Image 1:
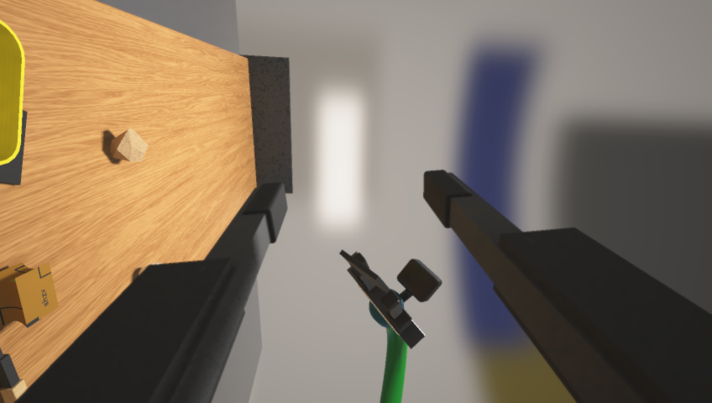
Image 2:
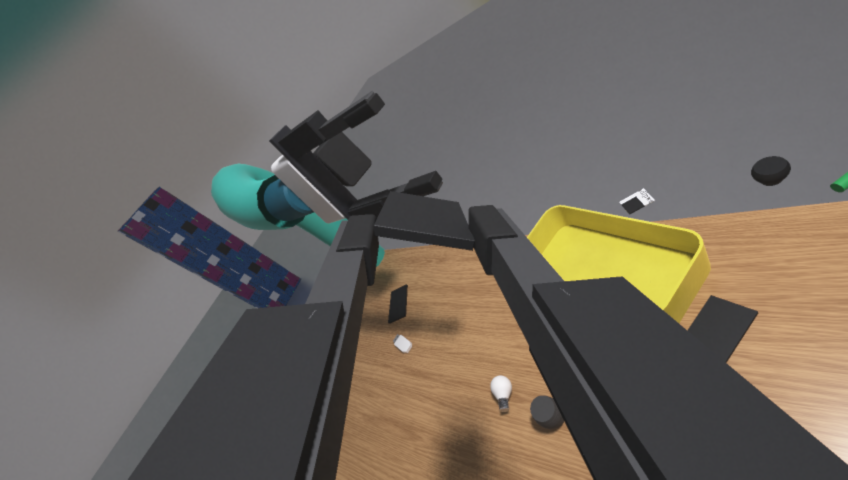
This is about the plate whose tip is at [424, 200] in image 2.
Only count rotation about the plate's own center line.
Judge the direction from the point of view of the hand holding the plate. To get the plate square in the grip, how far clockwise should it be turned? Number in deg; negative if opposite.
-13.0
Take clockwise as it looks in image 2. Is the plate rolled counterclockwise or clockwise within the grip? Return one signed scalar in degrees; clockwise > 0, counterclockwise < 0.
13.0
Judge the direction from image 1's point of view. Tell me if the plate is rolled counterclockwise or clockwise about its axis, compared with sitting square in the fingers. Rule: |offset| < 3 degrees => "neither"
counterclockwise
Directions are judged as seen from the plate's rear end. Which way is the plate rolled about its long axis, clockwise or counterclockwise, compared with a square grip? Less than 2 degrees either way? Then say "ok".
clockwise
